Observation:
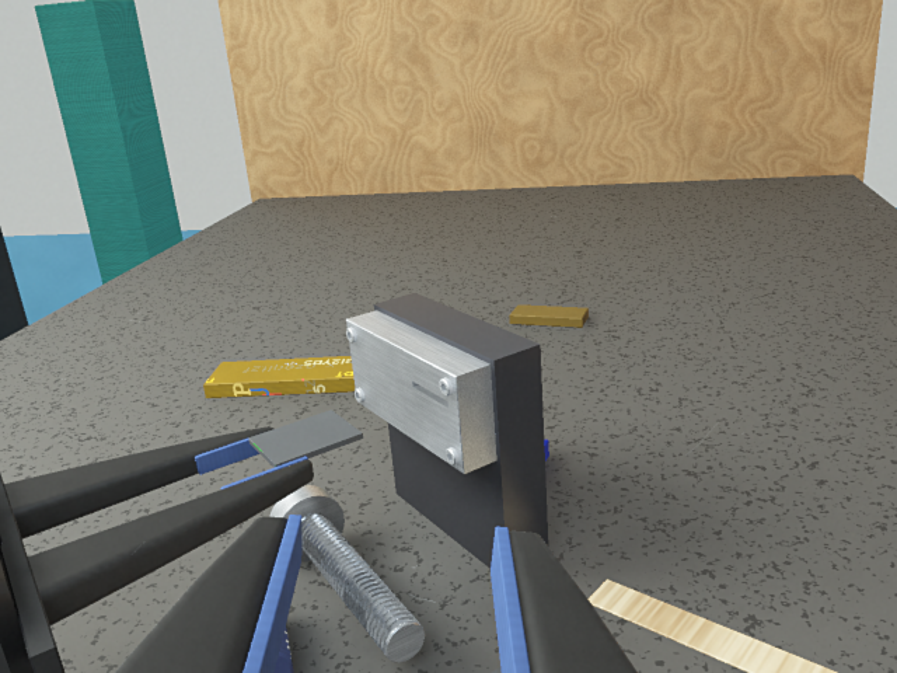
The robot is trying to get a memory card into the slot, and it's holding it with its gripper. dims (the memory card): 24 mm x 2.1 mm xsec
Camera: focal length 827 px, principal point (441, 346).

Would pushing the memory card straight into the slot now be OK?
Yes. It's lined up and straight, so slide it straight in.
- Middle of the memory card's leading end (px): (347, 423)
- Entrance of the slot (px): (429, 394)
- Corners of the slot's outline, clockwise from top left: (412, 380), (447, 401), (448, 407), (412, 387)
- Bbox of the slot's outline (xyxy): [412, 380, 448, 407]
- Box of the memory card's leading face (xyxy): [331, 409, 363, 438]
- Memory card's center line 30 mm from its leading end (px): (267, 451)
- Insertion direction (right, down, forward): [0.83, -0.27, 0.49]
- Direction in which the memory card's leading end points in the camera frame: [0.83, -0.27, 0.48]
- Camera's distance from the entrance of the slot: 30.8 cm
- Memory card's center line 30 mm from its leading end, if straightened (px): (267, 452)
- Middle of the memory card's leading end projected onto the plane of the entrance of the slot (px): (429, 394)
